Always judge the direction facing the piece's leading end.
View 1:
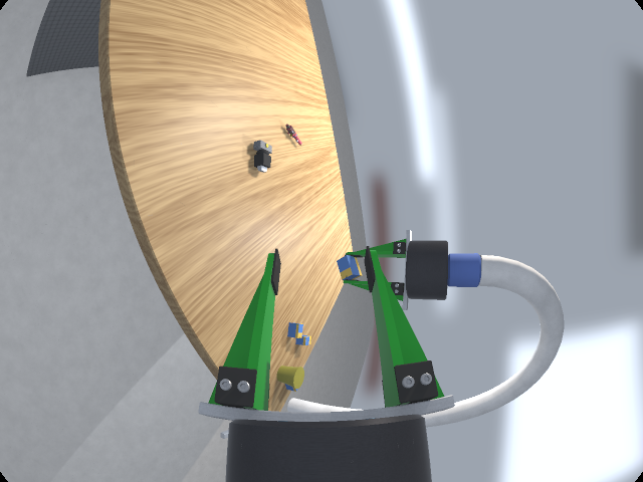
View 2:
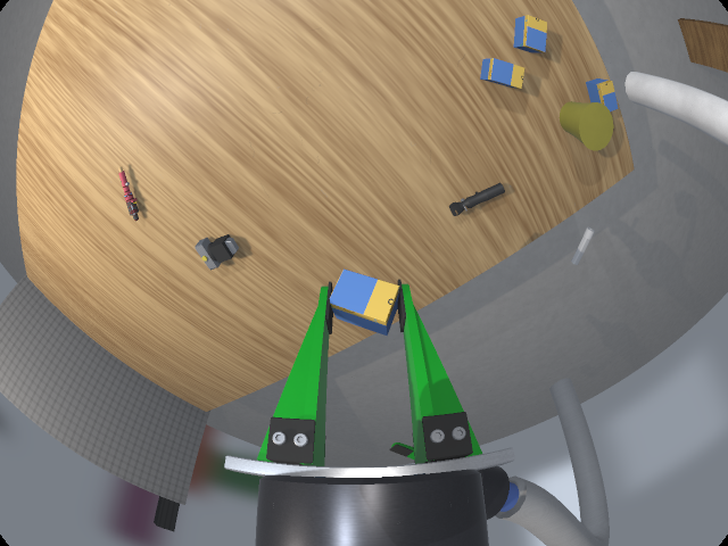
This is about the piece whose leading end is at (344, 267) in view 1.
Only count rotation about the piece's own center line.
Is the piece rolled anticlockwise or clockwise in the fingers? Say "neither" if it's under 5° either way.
Anticlockwise
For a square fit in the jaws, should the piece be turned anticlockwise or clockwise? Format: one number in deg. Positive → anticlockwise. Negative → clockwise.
-23
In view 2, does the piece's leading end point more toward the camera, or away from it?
Away
